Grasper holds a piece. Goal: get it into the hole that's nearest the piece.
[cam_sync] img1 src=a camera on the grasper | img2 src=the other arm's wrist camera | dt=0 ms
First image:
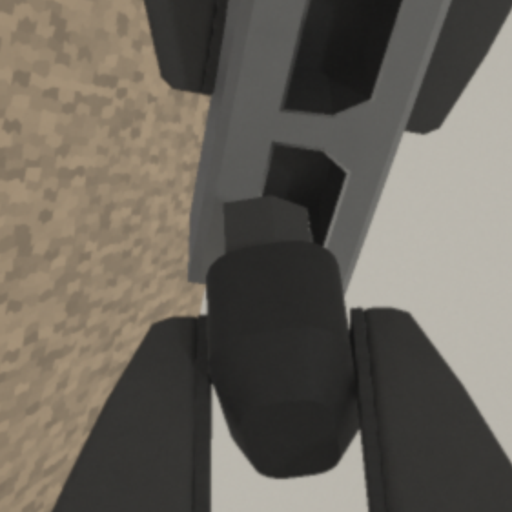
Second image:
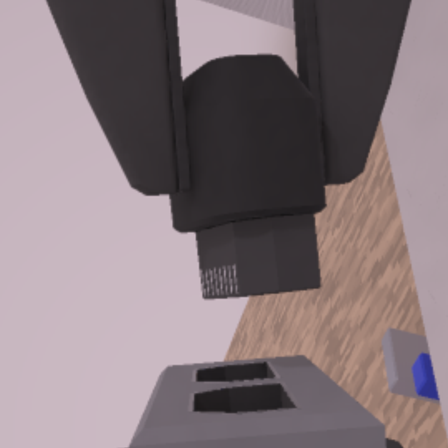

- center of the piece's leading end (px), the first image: (275, 251)
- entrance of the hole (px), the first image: (297, 208)
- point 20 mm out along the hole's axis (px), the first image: (305, 321)
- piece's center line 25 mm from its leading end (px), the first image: (289, 416)
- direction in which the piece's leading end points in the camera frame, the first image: [-0.05, -0.76, 0.65]
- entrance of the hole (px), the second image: (233, 372)
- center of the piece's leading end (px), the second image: (255, 294)
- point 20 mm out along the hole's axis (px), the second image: (221, 221)
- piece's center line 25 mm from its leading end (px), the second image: (233, 97)
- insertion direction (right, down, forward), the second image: [0.08, 0.98, 0.17]
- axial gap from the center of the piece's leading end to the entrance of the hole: 10.2 mm
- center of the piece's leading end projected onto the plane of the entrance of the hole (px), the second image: (260, 371)
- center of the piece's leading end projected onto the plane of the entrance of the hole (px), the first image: (273, 196)
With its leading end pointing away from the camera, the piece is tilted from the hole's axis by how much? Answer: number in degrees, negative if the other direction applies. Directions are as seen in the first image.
-1
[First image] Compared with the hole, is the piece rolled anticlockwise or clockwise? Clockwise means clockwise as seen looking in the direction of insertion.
anticlockwise
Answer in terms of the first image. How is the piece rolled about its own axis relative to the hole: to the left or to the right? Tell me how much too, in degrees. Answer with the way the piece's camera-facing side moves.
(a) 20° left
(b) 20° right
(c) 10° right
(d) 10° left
a
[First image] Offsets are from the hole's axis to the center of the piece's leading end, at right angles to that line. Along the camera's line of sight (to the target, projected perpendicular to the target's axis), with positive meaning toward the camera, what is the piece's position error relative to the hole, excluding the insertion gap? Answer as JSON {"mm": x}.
{"mm": 2.3}
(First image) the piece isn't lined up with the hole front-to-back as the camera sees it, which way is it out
forward, toward the camera
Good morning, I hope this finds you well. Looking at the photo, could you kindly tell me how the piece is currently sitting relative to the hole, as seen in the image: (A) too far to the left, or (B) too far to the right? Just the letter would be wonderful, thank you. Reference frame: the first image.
A
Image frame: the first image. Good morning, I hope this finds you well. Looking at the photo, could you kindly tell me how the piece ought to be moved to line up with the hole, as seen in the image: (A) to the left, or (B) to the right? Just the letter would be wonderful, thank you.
B
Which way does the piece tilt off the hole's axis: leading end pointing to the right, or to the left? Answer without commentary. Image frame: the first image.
left
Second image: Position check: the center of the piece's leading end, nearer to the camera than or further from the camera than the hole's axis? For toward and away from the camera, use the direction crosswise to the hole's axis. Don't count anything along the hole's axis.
nearer
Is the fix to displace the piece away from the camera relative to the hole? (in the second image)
Yes
